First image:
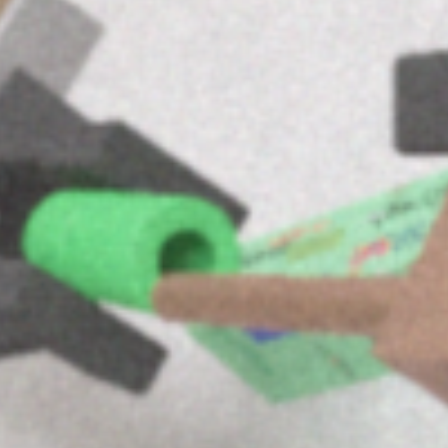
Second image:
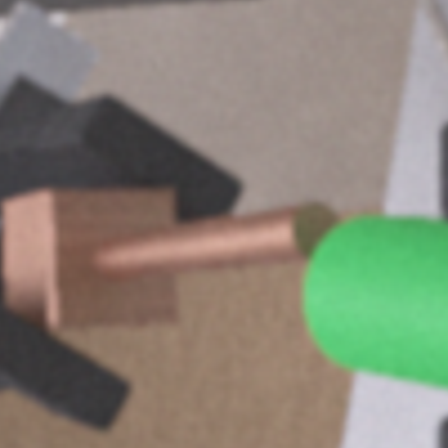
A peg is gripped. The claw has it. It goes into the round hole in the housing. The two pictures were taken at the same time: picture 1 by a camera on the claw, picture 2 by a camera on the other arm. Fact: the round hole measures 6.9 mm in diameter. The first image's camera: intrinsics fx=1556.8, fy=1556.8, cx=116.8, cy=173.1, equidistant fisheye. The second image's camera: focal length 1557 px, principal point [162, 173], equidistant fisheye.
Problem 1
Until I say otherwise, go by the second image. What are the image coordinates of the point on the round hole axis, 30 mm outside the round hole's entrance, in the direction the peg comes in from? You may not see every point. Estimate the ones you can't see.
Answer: [214, 272]
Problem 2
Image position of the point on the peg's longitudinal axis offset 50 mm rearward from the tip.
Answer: [118, 258]
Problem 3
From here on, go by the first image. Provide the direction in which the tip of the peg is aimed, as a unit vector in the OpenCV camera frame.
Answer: [-0.42, 0.05, 0.91]
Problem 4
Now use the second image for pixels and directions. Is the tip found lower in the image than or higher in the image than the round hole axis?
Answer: Higher
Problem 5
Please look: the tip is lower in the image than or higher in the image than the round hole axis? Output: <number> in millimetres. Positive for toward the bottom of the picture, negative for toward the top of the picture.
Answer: -5
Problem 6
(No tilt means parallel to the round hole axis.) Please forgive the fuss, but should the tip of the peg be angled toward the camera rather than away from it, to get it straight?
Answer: No
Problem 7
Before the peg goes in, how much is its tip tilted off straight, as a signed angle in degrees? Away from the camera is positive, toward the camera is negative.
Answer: -3°
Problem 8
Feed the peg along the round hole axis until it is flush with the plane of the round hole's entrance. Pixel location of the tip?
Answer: [354, 233]
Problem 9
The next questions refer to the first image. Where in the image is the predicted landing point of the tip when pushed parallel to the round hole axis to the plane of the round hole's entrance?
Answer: [150, 293]
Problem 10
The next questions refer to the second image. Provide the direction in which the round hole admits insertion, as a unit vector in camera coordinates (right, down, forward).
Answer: [0.40, 0.00, -0.92]
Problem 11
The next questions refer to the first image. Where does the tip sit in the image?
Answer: [172, 298]
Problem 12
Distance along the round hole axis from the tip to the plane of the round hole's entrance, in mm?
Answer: 6 mm
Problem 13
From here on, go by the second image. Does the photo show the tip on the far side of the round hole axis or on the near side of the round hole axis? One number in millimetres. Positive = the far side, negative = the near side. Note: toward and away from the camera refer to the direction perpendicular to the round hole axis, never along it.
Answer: -2
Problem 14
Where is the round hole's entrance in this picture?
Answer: [371, 293]
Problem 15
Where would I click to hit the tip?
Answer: [317, 231]
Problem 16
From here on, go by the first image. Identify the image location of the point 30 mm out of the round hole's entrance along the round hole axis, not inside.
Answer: [316, 281]
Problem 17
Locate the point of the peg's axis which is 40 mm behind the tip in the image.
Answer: [401, 307]
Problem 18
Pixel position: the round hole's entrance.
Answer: [186, 260]
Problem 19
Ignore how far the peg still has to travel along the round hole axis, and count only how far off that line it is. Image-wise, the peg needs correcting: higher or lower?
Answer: Higher
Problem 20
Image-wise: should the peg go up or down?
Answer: Up
